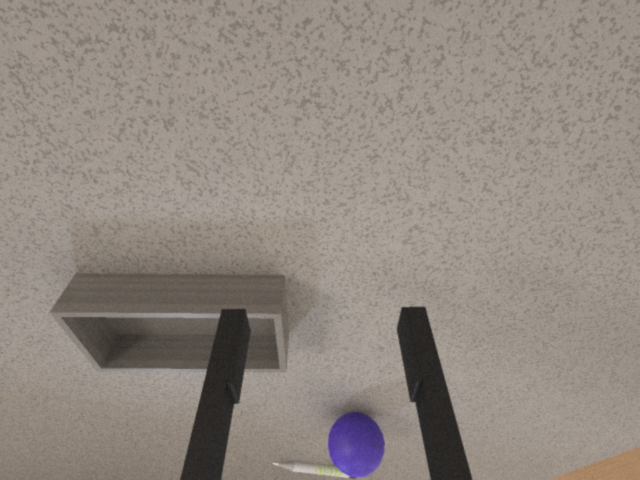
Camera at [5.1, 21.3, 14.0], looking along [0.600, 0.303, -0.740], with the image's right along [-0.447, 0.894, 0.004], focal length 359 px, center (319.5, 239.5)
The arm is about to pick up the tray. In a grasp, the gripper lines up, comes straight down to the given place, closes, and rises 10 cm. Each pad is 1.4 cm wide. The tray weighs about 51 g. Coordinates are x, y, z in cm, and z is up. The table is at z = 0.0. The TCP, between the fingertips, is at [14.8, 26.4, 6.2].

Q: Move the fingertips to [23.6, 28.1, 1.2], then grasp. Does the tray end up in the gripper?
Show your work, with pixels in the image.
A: Open fingertips: [239, 333] and [326, 332]
Their height above the table: 1.2 cm
Way in: clear.
The fingers overlap it by 1.6 cm from their tips.
Width at the pads: 0.3 cm
Once gripped, the pads press on it head-on.
Weight: about 51 g
Center of mass: [188, 319], 5.9 cm horizontally from the middle of where it's gripped
The pads can hold that.
Answer: Yes.
